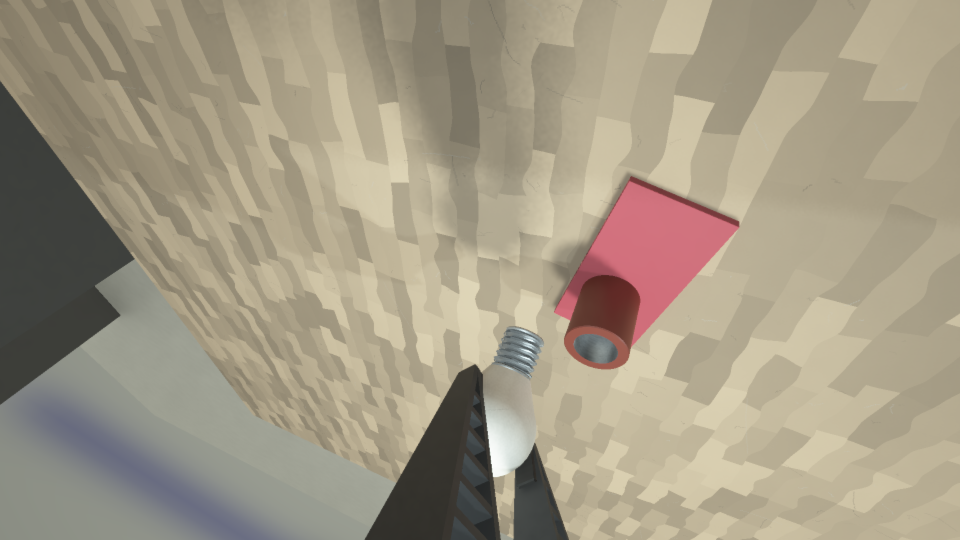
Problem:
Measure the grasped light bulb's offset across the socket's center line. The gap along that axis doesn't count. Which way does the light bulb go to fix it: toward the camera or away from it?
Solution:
Away from the camera, 5.9 mm.
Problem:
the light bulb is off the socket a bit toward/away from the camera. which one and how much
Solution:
toward, 5.9 mm
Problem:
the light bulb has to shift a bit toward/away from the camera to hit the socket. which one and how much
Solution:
away, 5.9 mm
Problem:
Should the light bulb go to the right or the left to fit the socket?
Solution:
It should go to the right.
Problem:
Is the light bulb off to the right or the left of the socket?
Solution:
It's off to the left.
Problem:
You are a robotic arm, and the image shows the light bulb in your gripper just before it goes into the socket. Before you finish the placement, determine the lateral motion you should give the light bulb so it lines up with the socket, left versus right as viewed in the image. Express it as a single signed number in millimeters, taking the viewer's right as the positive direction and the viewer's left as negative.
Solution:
+28.2 mm
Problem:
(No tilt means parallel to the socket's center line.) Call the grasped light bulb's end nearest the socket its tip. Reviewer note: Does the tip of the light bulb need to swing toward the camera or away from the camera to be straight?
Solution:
The tip needs to swing 20° away from the camera.
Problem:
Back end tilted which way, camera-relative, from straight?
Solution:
Away from the camera.
